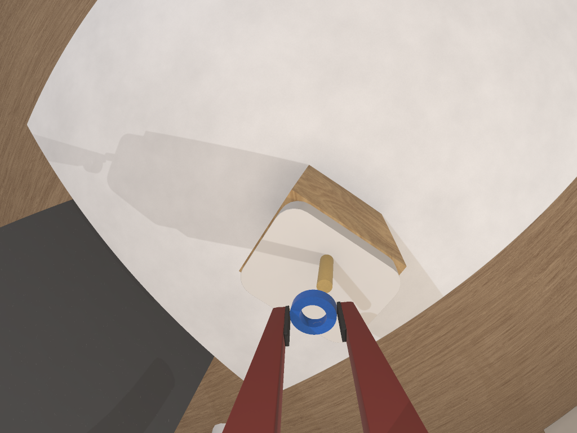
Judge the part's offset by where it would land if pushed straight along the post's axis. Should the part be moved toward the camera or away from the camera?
toward the camera

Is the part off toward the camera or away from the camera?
away from the camera

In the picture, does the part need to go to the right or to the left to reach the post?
It needs to go to the right.

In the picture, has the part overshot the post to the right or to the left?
It has overshot to the left.
